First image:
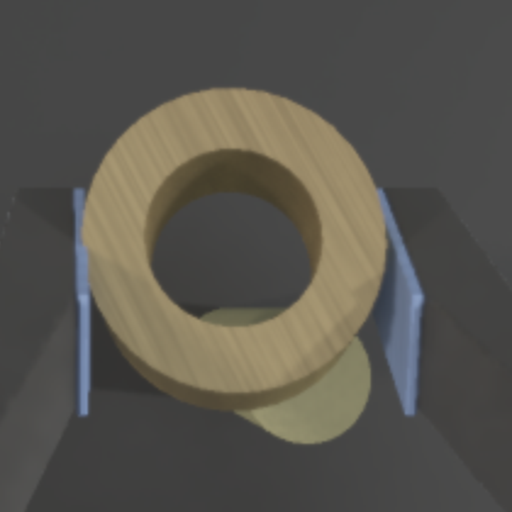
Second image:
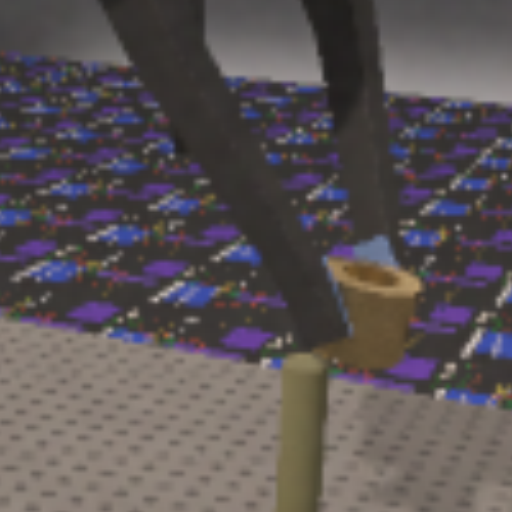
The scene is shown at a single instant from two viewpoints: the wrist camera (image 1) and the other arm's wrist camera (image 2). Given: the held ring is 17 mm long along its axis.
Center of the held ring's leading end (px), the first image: [230, 271]
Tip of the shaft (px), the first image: [305, 375]
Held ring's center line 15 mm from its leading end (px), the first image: [232, 241]
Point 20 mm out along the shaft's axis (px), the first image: [342, 385]
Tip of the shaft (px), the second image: [306, 362]
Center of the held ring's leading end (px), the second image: [354, 349]
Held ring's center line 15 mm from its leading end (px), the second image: [369, 285]
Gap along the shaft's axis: 4 mm
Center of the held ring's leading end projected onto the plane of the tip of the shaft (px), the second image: [353, 364]
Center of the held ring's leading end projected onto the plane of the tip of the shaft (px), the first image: [226, 272]
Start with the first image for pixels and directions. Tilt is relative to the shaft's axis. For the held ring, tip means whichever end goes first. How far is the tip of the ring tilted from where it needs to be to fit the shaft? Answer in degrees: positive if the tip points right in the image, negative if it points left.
+5°
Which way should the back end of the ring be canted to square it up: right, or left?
It should be canted right.
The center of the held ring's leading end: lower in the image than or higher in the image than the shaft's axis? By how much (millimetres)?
Higher, 8 mm
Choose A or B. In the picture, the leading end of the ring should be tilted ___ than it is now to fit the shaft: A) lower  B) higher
B
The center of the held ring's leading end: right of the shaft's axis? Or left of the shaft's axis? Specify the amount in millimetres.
Left, 6 mm
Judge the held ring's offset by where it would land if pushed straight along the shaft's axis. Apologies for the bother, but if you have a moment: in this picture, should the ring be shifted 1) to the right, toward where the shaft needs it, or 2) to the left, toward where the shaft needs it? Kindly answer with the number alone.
1
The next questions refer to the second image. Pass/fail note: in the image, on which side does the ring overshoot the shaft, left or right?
Right
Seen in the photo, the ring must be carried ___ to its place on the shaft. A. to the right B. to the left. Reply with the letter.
B
